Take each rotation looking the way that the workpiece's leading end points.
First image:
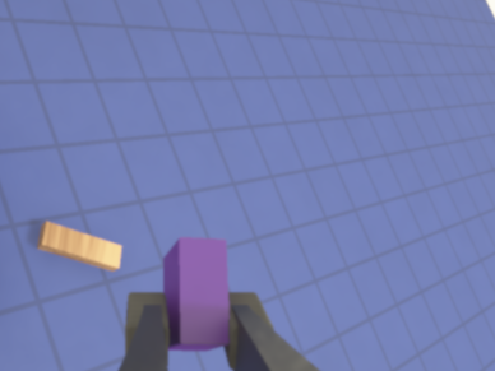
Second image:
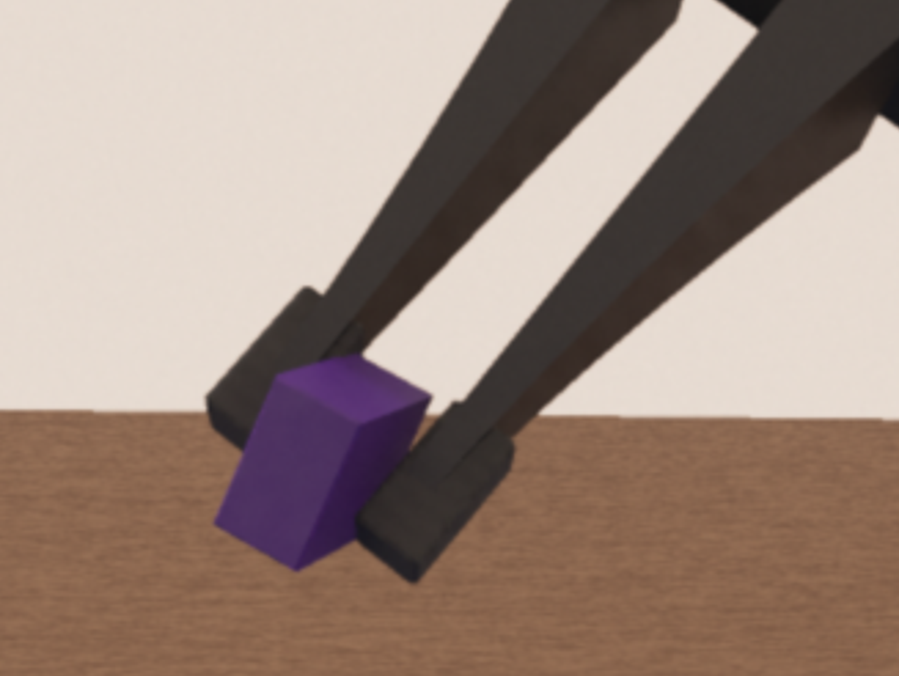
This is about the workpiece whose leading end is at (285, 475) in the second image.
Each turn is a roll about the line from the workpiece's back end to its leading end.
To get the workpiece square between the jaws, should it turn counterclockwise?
Yes
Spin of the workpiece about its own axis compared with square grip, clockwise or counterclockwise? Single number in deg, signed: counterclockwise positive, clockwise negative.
-9
